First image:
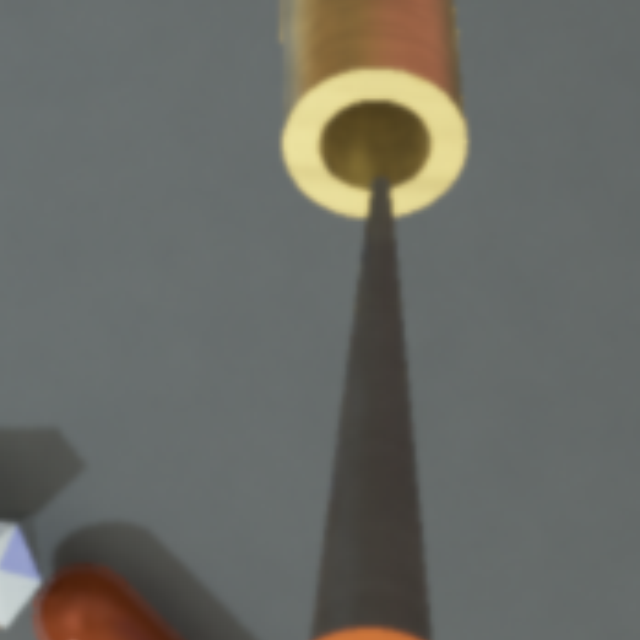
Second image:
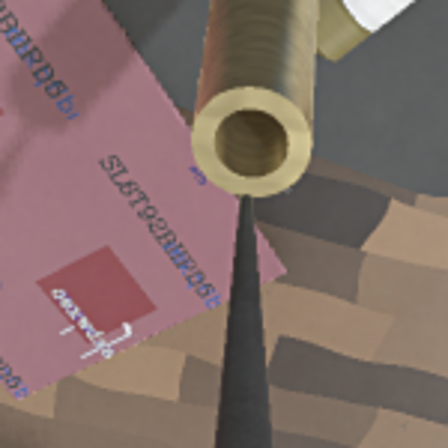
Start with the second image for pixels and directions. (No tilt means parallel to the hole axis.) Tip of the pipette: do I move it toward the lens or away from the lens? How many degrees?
Away from the lens, 7°
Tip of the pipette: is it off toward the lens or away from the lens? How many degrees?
Toward the lens, 7°
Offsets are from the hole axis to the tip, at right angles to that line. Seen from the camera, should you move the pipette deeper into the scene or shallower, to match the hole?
Shallower
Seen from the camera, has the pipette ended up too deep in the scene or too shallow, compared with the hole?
Too deep
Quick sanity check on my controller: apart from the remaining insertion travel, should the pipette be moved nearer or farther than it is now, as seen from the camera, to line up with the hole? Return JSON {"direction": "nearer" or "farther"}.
{"direction": "nearer"}
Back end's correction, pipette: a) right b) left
b
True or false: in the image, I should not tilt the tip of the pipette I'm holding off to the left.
True
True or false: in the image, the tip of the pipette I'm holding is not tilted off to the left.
False
